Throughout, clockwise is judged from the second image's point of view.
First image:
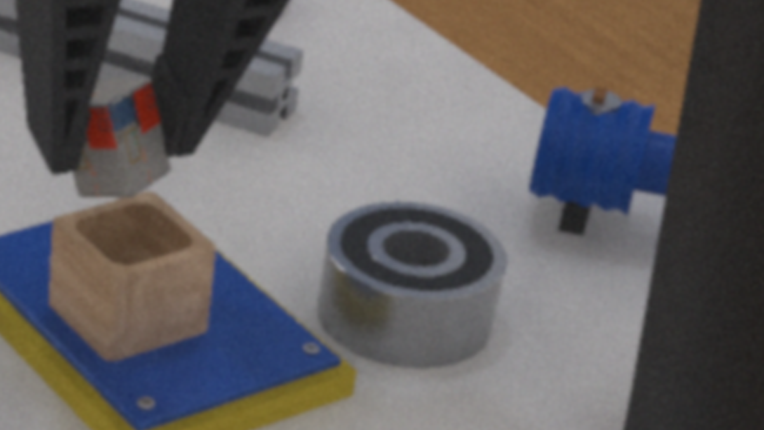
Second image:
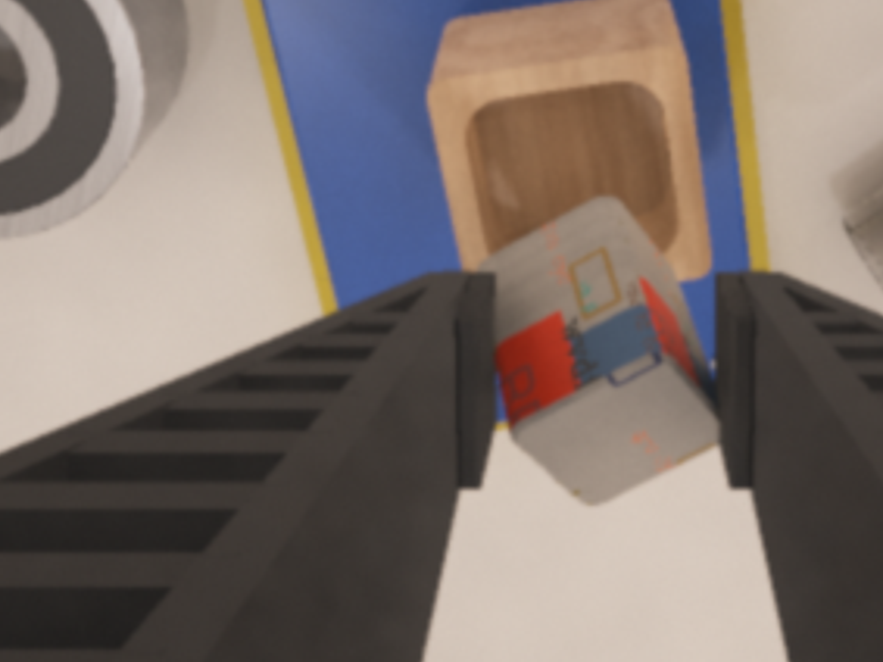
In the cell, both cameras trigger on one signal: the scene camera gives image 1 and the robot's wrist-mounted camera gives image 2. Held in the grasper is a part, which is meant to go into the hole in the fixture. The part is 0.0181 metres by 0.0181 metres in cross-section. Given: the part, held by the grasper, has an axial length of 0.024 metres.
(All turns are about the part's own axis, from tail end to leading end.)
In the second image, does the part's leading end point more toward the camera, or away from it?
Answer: away

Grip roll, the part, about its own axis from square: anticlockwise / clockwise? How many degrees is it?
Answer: anticlockwise, 28°
